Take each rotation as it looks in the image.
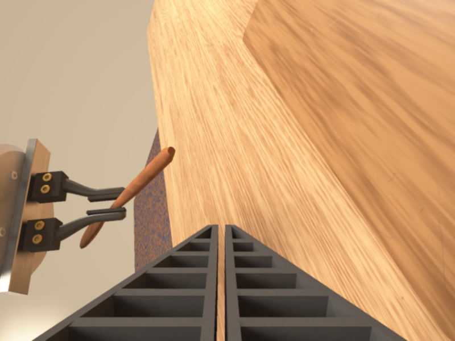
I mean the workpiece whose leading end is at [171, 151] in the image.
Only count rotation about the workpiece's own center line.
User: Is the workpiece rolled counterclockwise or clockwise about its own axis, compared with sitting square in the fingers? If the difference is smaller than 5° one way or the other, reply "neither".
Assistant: clockwise
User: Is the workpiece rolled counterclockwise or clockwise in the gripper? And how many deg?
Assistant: clockwise, 20°
